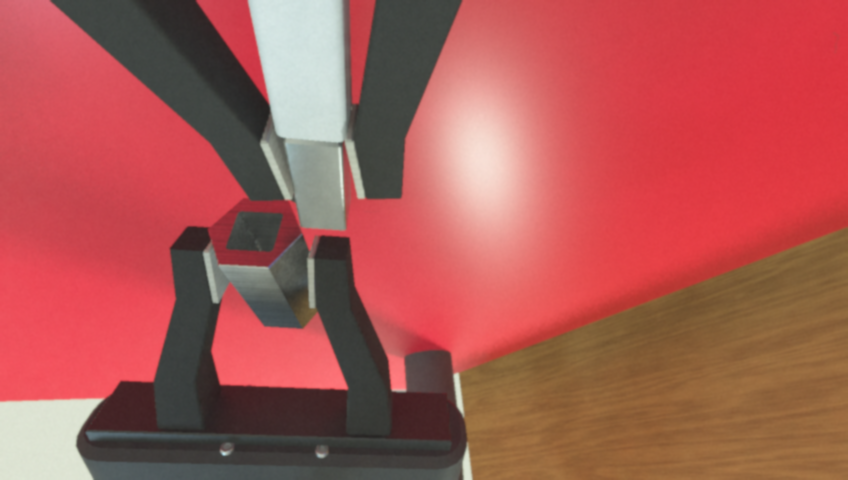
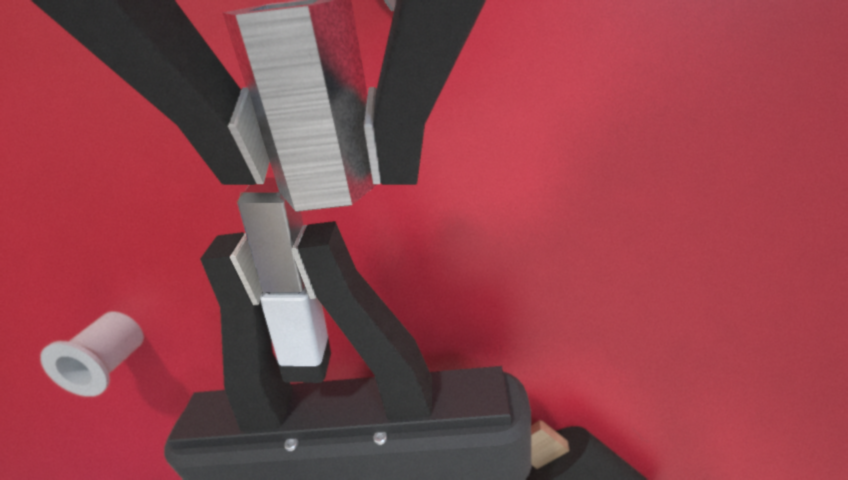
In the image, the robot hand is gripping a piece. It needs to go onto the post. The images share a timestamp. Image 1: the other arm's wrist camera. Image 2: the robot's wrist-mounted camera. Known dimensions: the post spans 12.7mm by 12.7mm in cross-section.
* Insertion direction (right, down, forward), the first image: [0.11, -0.57, -0.82]
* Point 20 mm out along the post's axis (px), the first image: (331, 253)
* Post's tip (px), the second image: (265, 184)
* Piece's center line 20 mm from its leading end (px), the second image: (312, 109)

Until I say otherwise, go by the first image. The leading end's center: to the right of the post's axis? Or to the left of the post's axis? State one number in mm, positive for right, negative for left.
-19.9

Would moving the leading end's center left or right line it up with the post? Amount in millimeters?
19.9 mm right
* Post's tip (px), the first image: (326, 215)
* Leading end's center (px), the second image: (331, 187)
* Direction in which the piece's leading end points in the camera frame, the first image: [0.01, -0.55, -0.83]
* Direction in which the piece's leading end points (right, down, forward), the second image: [0.10, 0.83, 0.54]
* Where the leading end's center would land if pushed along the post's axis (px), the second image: (332, 194)
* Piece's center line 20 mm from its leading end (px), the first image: (274, 267)
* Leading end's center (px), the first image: (255, 230)
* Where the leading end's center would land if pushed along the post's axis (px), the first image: (253, 226)

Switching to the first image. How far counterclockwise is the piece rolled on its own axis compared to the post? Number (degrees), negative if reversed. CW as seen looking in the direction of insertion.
3

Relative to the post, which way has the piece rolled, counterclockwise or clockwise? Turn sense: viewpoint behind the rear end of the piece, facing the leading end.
Counterclockwise
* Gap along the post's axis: 2.3 mm
